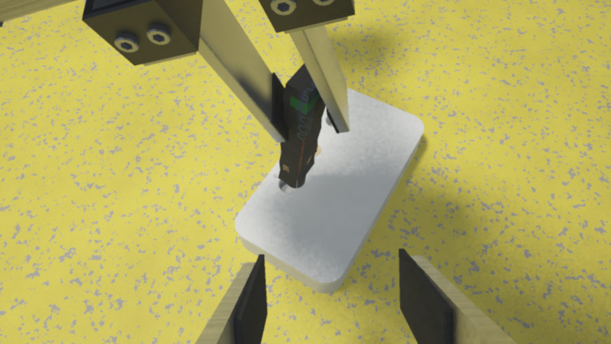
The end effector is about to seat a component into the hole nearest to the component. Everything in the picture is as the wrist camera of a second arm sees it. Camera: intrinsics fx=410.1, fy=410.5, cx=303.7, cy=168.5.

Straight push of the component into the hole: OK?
No. Tilt the component's back end 7° to the left, pivoting on its tip. Shift the component 3.1 mm to the left and 5.1 mm further from the camera. Then guide it straight in.
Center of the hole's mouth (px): (289, 183)
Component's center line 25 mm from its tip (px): (299, 149)
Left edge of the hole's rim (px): (279, 184)
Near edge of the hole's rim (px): (290, 192)
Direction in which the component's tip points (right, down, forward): [-0.09, 0.53, 0.84]
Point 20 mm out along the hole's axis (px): (286, 161)
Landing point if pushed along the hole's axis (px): (296, 191)
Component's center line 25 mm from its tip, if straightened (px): (292, 149)
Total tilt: 7°
